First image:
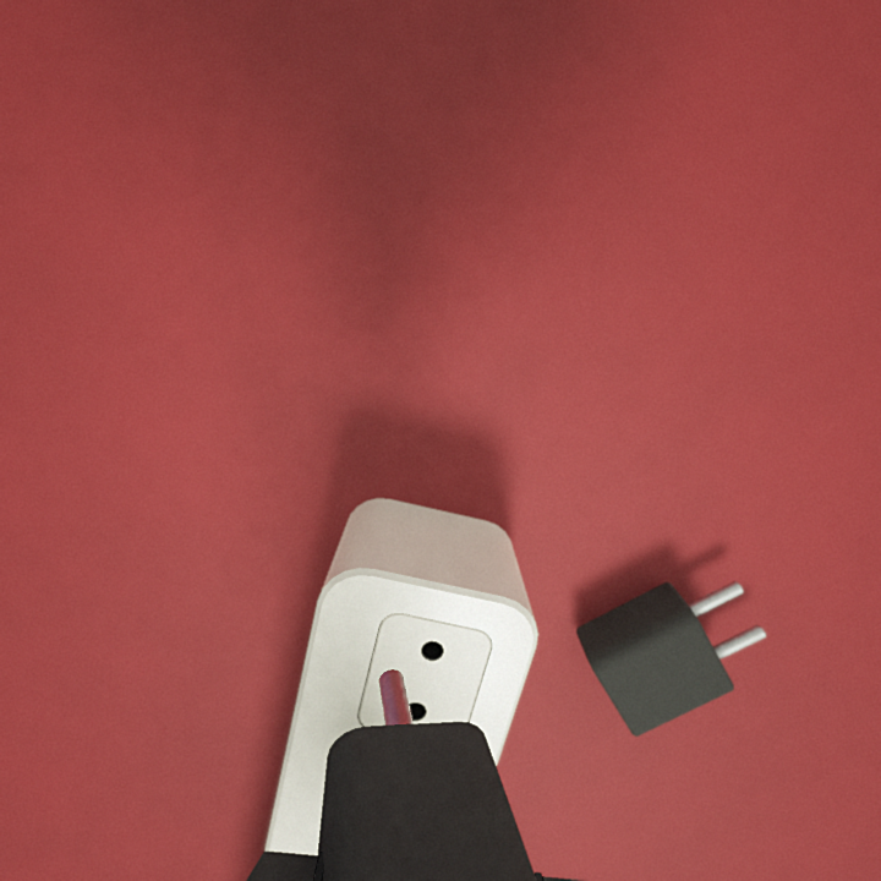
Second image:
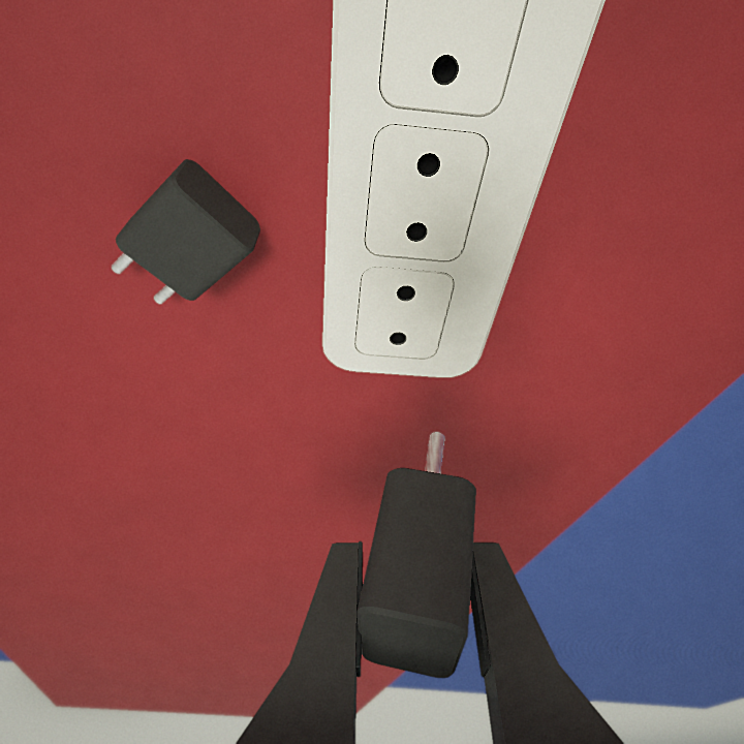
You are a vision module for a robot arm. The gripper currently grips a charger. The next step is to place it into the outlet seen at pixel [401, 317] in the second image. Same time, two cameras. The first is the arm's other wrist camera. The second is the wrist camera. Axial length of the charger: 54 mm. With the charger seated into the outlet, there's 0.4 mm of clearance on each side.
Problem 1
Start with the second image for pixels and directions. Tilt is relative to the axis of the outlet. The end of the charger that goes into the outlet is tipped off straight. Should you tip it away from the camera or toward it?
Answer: toward

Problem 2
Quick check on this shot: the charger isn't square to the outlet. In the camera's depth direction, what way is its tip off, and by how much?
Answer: Away from the camera, 3°

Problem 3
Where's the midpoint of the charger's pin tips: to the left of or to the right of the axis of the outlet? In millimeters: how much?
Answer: Right, 6.4 mm

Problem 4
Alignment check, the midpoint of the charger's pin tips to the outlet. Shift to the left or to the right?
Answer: Left

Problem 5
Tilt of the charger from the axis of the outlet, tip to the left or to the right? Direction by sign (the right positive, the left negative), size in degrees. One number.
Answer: 11

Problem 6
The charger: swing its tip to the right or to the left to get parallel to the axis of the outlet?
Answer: Left

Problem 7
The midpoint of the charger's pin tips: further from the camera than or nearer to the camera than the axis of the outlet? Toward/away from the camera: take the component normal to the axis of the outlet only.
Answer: Further

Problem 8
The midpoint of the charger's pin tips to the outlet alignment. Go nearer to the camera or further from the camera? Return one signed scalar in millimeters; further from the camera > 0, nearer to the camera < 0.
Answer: -23.1

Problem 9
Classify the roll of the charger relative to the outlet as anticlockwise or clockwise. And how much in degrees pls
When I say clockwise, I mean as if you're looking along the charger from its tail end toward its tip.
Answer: Anticlockwise, 6°

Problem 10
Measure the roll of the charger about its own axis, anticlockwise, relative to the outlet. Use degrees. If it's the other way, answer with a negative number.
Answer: 6
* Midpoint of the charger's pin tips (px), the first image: (385,721)
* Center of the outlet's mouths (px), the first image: (423,681)
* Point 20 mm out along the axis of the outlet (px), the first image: (422,741)
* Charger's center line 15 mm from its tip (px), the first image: (396,795)
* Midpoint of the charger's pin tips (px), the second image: (434,455)
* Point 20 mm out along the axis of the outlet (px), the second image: (404,357)
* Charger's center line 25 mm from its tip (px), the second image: (424,530)
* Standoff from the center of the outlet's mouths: 40.0 mm
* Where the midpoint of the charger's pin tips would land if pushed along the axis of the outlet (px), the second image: (424,365)
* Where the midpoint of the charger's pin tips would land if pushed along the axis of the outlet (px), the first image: (398,602)
